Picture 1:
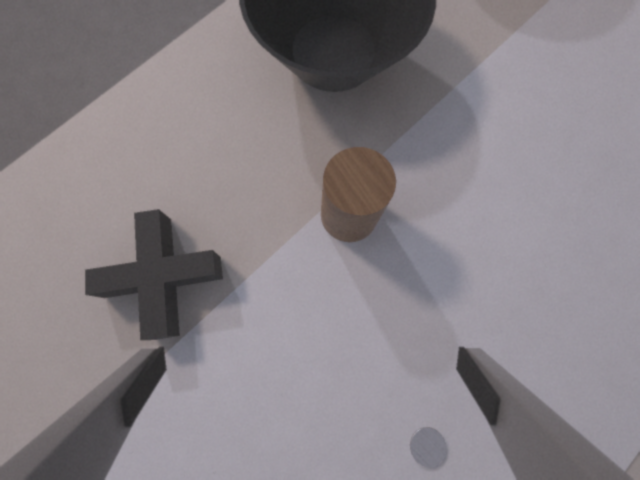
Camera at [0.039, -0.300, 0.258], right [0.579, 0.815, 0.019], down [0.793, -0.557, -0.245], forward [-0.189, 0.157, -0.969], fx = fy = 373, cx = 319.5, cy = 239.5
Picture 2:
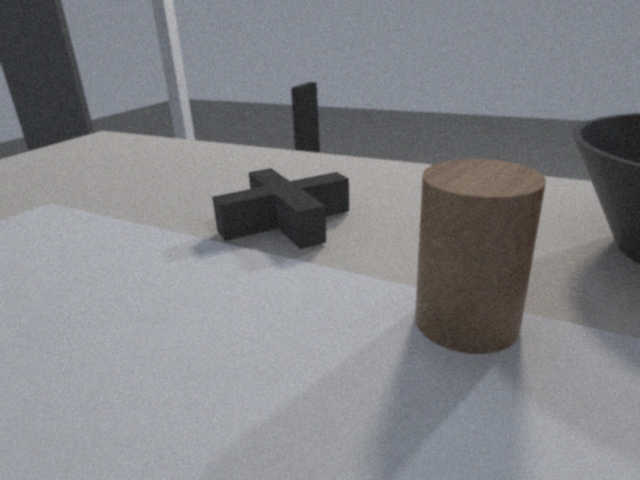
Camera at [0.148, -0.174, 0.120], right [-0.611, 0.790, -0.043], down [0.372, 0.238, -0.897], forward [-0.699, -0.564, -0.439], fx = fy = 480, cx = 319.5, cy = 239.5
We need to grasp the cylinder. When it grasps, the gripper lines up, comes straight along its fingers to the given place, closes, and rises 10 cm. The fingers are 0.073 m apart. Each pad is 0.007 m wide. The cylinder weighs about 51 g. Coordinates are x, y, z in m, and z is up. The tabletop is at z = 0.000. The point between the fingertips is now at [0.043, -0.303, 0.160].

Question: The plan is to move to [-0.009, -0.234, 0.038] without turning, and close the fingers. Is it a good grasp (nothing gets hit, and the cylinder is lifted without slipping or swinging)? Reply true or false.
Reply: true

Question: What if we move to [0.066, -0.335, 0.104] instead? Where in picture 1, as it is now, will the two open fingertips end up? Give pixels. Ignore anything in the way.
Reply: [178, 453] and [375, 452]

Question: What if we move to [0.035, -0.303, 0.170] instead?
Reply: [132, 330] and [450, 330]

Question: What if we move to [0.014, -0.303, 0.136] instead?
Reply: [149, 277] and [372, 277]

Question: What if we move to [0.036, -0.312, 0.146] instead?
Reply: [147, 350] and [401, 350]

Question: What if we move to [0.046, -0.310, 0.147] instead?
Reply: [168, 377] and [428, 376]

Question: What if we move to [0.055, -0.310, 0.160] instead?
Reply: [166, 417] and [467, 416]
